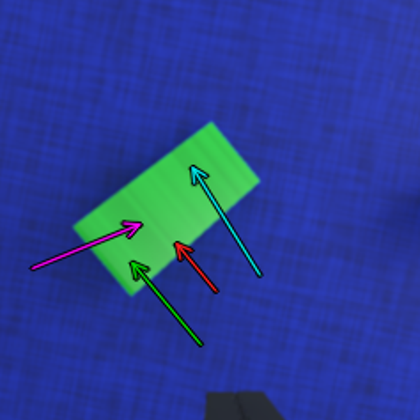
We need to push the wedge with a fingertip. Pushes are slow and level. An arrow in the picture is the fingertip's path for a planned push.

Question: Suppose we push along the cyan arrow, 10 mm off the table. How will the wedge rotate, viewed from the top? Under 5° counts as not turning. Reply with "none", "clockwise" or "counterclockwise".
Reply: counterclockwise
